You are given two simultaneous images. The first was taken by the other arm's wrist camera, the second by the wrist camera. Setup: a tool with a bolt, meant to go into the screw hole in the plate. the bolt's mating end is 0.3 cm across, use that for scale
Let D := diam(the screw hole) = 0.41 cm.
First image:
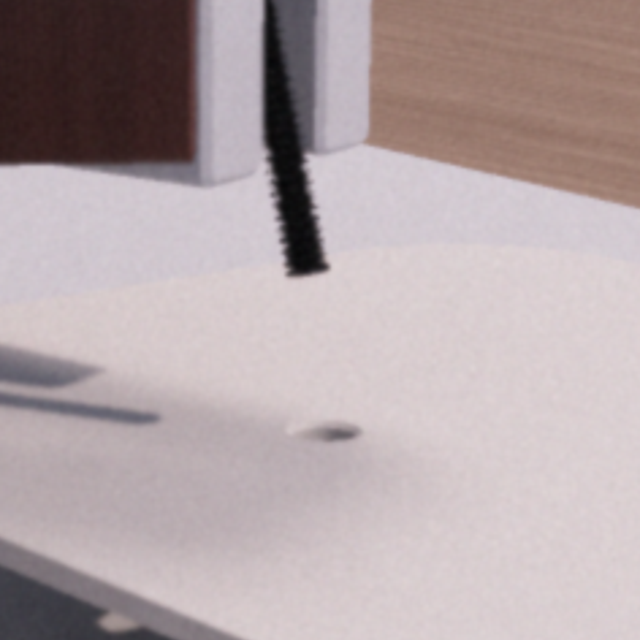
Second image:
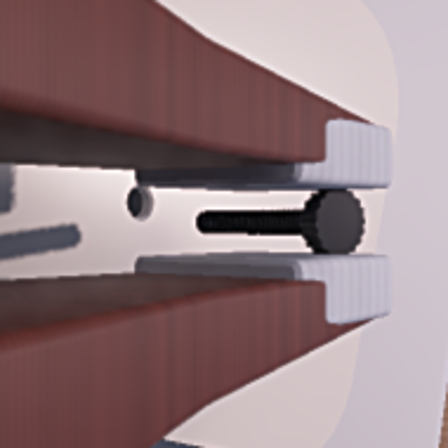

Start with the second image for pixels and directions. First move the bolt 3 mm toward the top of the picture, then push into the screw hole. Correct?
Not yet. Swing the bolt's rear end 13 degrees away from the viewer, pivoting on its leading end. Then make that move, and slide it straight in.
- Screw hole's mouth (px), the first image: (324, 430)
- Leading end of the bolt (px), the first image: (308, 274)
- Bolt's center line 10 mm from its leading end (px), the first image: (276, 111)
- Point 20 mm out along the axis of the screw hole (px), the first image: (329, 116)
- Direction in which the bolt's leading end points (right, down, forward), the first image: [0.15, 0.96, 0.25]
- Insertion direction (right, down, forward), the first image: [-0.07, 0.94, 0.33]
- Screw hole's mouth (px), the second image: (140, 202)
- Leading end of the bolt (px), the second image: (204, 222)
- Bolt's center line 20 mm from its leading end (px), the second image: (316, 222)
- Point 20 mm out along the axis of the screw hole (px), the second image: (265, 200)
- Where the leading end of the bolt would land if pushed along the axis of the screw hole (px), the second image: (141, 222)
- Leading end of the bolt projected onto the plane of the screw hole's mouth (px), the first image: (305, 440)
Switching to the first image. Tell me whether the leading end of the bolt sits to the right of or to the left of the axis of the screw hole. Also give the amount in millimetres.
Left, 1 mm
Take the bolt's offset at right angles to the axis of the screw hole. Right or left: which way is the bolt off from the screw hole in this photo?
It's off to the left.
